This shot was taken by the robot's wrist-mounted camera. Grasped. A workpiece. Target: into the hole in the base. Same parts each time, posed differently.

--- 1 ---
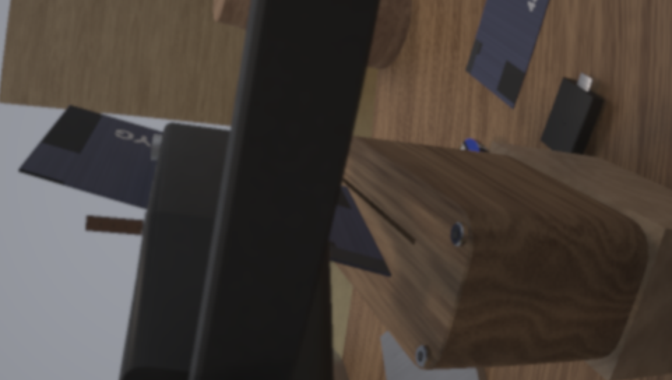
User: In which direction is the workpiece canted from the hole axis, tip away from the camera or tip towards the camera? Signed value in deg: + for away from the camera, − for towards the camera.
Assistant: -5

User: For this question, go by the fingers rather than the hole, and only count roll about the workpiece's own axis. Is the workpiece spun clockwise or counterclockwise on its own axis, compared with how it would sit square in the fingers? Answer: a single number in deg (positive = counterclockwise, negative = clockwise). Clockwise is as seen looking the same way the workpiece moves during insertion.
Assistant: 1

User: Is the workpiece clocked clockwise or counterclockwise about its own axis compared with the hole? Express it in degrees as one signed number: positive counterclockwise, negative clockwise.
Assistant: -5

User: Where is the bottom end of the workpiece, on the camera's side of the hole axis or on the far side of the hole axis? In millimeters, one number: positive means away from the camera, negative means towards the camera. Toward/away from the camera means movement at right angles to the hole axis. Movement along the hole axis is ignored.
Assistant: -18

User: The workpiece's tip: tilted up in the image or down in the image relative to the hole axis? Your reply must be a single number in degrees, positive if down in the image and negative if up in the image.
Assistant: 11

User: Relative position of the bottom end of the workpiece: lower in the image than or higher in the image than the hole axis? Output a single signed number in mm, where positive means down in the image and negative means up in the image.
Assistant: 5
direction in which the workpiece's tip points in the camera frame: [0.96, 0.28, 0.09]
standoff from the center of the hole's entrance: 11 mm

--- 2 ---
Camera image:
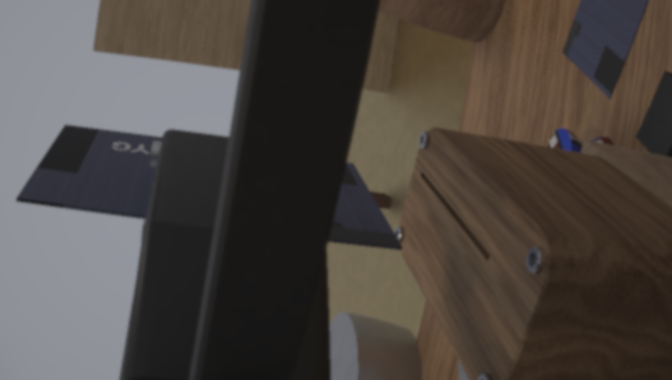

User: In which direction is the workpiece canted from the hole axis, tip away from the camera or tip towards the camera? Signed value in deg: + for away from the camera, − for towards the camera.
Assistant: 0

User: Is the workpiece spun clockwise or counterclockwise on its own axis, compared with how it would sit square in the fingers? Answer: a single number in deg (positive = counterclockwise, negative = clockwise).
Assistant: 0

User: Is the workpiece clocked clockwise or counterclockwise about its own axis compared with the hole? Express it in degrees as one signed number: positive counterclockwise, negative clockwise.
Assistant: 0

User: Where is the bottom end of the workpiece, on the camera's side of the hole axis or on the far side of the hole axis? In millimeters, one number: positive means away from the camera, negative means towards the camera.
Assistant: 0

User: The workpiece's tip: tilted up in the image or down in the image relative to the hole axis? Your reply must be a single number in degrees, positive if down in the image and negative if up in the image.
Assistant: 0

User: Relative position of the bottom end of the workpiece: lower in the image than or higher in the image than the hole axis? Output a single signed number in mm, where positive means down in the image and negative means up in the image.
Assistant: 0
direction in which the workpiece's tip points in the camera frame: [0.99, 0.13, 0.05]
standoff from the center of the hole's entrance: 22 mm

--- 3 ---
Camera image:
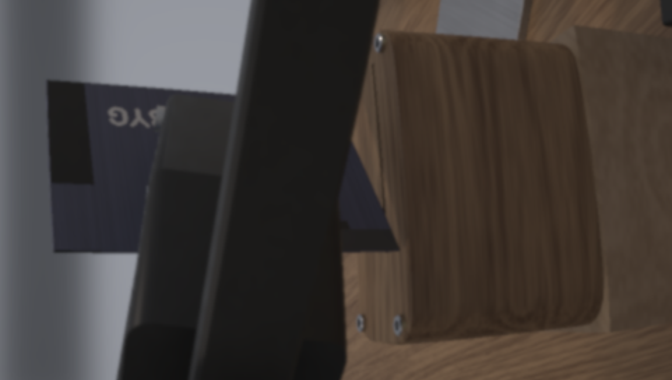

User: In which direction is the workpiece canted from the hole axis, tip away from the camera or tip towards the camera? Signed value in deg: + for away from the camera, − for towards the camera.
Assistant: 15

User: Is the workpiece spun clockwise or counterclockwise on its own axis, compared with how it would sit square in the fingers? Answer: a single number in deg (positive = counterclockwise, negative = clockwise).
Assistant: -26

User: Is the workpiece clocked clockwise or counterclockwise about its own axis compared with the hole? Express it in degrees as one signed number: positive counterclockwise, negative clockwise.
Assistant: 30

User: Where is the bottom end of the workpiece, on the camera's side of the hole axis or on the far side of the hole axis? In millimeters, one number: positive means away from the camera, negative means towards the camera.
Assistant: -1

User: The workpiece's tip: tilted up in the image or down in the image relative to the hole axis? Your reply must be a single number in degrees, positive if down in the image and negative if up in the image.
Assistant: 3

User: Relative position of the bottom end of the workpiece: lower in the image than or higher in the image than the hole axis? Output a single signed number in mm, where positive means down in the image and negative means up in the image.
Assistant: 5
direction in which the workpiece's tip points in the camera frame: [0.94, 0.04, 0.33]
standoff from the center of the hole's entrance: 5 mm

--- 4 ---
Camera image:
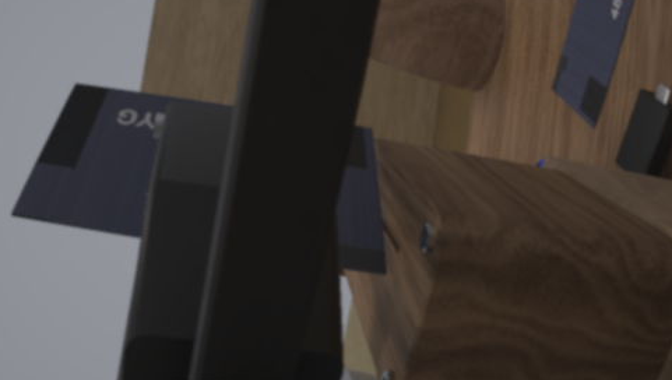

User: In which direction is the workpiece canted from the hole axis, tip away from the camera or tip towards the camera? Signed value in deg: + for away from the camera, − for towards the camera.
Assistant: 0

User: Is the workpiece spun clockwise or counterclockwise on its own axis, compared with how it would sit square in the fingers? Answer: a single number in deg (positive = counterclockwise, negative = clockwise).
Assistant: -21

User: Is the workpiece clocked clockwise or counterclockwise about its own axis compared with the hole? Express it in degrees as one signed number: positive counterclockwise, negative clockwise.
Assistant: -27

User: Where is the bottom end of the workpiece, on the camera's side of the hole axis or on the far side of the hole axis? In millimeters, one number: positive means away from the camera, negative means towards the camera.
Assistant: -4

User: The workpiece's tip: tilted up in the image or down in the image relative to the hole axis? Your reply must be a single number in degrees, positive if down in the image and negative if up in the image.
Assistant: 0

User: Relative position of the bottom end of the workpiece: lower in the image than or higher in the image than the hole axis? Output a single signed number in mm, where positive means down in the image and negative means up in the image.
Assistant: -5
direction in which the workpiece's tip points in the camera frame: [0.99, 0.15, -0.04]
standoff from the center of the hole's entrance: 1 mm

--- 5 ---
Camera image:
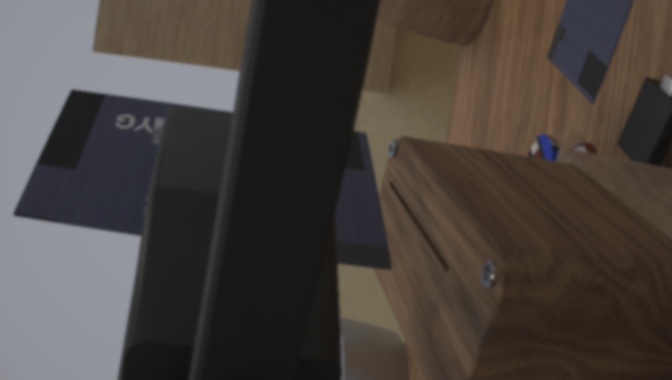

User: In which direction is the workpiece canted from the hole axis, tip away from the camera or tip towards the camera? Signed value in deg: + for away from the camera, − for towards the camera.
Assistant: -2

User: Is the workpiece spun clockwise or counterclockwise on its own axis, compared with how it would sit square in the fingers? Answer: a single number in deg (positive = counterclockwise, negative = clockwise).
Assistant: -17

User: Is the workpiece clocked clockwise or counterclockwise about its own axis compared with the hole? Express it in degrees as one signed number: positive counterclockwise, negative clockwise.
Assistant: -17

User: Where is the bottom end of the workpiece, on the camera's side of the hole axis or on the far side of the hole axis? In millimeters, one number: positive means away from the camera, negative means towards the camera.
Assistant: -5

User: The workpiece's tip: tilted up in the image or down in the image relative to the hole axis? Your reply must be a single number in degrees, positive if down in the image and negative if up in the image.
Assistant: 1

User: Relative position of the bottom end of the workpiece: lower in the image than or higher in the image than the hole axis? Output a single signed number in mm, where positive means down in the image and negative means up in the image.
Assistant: -6
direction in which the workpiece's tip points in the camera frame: [0.99, 0.14, 0.01]
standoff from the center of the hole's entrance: 13 mm
